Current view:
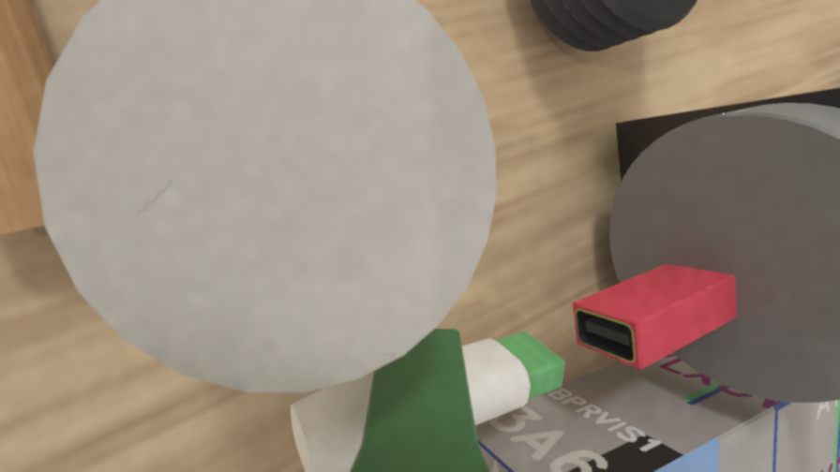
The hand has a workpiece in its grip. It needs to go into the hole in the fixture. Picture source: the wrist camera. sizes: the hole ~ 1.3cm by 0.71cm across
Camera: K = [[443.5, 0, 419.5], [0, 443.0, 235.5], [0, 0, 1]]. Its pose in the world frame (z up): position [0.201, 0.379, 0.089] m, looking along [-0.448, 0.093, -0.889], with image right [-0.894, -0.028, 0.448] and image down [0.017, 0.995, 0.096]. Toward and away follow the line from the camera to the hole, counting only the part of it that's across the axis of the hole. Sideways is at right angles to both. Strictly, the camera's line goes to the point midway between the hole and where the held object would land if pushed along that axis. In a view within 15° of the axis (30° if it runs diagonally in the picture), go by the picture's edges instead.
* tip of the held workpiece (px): [542, 357]
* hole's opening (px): [603, 334]
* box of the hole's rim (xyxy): [576, 309, 634, 362]
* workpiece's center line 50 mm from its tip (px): [305, 440]
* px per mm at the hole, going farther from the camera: 3.5
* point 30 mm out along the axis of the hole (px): [475, 394]
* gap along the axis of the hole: 7.1 mm
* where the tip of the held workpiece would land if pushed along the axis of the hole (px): [566, 346]
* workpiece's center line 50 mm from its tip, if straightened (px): [309, 466]

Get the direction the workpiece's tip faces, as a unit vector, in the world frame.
[-0.99, -0.12, -0.02]

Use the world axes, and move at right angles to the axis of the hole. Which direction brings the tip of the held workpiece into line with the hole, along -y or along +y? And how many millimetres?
-y, 6.0 mm

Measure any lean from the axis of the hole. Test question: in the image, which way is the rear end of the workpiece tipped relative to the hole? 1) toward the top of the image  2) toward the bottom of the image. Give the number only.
1

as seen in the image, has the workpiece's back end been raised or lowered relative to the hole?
it's been raised.

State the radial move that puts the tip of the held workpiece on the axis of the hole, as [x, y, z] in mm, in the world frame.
[1.4, -6.0, 10.5]

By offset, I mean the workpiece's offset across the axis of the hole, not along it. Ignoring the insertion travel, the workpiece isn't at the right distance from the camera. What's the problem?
It's too far from the camera.

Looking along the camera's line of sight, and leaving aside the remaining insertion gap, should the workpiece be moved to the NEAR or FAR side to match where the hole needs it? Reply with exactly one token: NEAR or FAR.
NEAR

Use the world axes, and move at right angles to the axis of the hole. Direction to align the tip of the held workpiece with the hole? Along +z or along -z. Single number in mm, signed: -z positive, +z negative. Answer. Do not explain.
-10.5

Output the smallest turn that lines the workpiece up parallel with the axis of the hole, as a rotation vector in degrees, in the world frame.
[0, 1, 6]

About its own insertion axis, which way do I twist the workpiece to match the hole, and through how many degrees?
Counterclockwise, through 13.5 degrees.

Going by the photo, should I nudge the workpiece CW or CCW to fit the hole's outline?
Nudge it 13.5° CCW.

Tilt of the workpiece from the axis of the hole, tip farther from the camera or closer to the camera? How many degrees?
farther, 4.4 degrees

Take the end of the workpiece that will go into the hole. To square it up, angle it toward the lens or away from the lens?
Toward the lens
